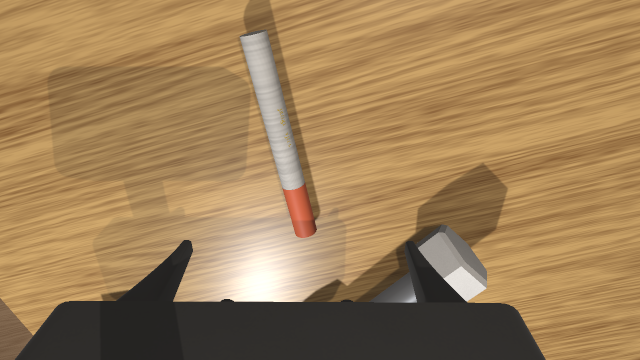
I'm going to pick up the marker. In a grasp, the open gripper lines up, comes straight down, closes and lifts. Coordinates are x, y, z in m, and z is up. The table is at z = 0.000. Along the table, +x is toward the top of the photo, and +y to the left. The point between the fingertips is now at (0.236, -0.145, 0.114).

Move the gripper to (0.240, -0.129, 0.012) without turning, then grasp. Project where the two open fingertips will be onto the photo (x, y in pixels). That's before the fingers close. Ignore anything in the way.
(211, 143) and (350, 143)

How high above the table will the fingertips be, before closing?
0.012 m

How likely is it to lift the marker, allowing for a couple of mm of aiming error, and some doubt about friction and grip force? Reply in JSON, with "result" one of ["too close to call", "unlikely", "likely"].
{"result": "too close to call"}

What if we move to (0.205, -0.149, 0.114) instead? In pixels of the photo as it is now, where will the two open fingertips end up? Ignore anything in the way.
(210, 301) and (405, 302)

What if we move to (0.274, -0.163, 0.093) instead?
(235, 144) and (446, 144)

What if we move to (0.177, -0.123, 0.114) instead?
(163, 343) and (345, 344)

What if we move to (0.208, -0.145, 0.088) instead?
(215, 259) and (390, 259)

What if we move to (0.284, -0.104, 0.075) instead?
(109, 105) and (306, 105)

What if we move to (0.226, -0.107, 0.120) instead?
(99, 273) and (311, 274)

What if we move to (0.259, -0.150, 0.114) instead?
(194, 199) and (422, 200)

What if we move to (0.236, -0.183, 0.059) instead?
(290, 183) and (455, 183)
